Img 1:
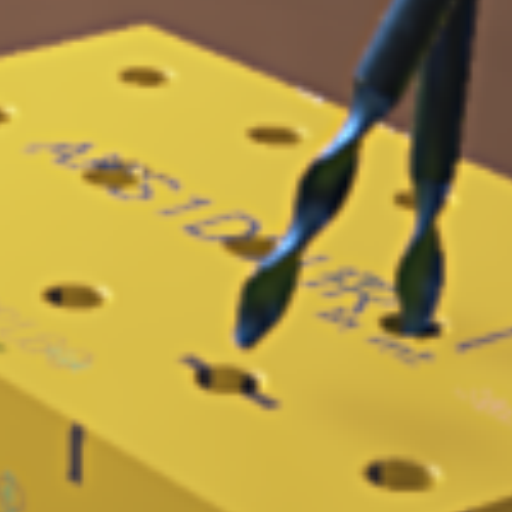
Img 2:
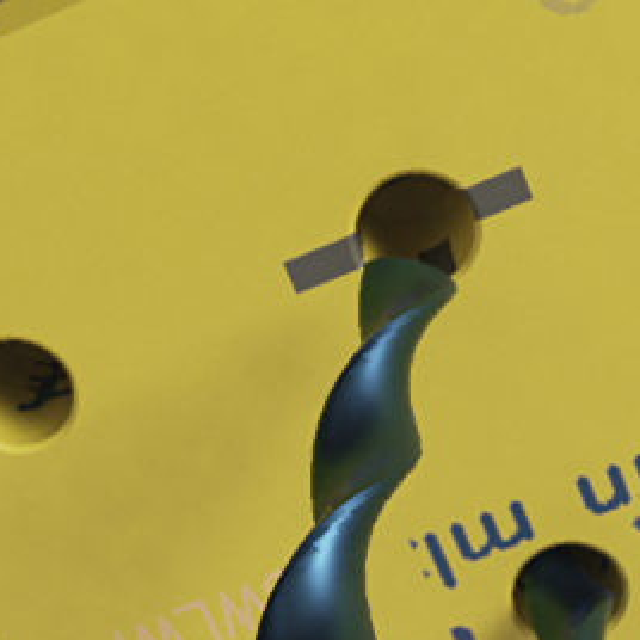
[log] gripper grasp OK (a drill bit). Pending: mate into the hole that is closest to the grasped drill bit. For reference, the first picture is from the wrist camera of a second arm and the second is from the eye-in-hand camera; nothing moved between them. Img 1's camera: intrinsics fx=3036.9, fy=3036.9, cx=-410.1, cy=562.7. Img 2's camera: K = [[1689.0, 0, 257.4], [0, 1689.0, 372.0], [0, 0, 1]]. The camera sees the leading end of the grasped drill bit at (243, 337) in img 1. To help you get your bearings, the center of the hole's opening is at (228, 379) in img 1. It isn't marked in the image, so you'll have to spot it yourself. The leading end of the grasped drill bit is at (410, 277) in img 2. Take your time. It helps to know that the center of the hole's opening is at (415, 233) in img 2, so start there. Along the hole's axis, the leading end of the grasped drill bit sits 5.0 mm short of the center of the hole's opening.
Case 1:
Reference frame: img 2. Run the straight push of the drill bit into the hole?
Not yet. Tilt the drill bit's rear end 15° to the right and 15° nearer to the camera, pivoting on its leading end. Shift the drill bit 0.7 mm to the right and 0.9 mm nearer to the camera. Then guide it straight in.
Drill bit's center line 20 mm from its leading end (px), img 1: (327, 181)
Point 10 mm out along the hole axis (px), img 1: (236, 292)
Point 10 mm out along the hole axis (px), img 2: (426, 290)
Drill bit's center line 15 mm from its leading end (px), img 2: (364, 457)
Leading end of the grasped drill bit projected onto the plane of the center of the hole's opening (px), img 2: (405, 249)
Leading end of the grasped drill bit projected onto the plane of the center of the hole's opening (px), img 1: (239, 381)
